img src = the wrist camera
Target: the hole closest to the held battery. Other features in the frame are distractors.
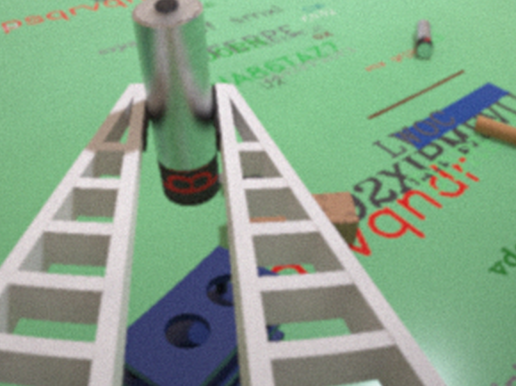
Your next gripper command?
Swing the held battery's top 3.7 deg to the right and 5.4 deg away from the viewer, pivoting on its tip. Shift the held battery 4 mm to the left and 3 mm away from the viewer. Then slide it straight in.

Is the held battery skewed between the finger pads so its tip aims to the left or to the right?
right

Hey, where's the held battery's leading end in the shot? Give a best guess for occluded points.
(191, 186)

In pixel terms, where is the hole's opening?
(187, 330)

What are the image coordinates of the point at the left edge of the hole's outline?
(163, 331)

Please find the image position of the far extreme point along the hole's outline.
(186, 312)

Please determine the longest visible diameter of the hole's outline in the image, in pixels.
47 px

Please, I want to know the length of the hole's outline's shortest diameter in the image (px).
36 px

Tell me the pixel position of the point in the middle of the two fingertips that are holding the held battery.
(181, 93)

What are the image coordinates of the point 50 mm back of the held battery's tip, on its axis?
(167, 8)

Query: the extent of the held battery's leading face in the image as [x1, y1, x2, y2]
[163, 167, 220, 207]

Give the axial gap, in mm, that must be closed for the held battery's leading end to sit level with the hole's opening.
67 mm

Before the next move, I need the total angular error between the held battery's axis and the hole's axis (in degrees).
6.5 deg
